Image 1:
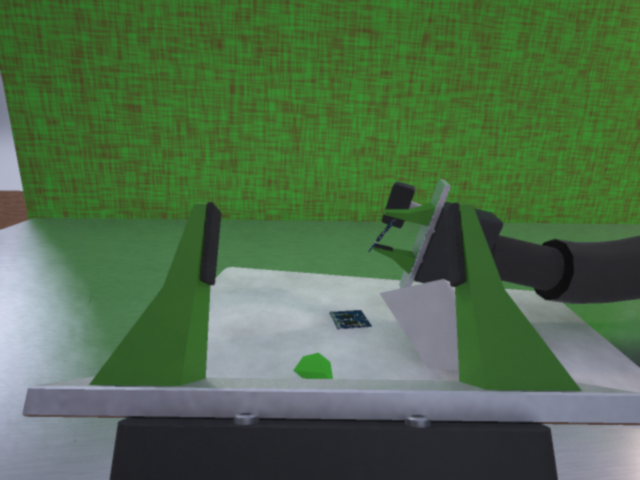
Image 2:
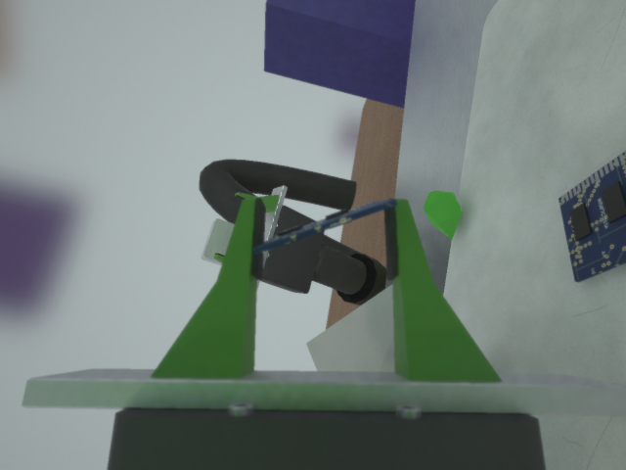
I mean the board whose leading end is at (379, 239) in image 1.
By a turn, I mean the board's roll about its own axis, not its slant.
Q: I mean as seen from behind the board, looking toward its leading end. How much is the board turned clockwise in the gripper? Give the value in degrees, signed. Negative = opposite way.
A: -19
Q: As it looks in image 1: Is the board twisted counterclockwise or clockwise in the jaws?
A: Clockwise
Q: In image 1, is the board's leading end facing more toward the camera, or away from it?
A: Toward
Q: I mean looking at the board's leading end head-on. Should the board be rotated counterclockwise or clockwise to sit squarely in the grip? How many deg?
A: 19° counterclockwise
